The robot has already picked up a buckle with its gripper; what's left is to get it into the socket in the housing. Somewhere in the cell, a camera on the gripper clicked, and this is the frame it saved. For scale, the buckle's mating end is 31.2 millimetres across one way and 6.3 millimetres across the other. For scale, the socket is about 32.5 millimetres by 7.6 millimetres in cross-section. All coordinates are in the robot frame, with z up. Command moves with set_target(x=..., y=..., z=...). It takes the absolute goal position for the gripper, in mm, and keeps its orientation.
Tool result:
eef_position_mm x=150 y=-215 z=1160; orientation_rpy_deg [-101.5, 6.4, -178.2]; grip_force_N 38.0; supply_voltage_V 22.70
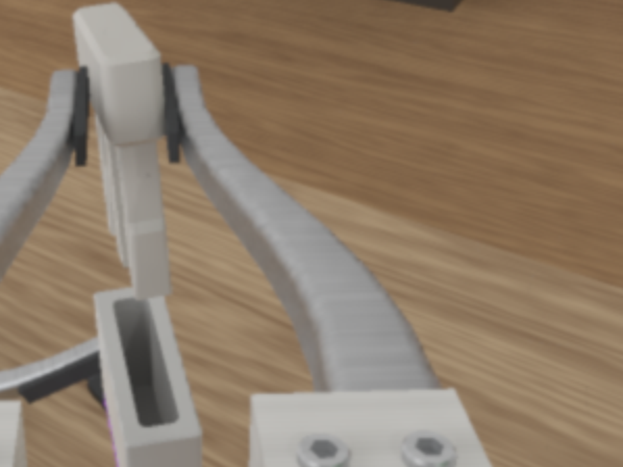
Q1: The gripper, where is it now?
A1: x=150 y=-215 z=1160
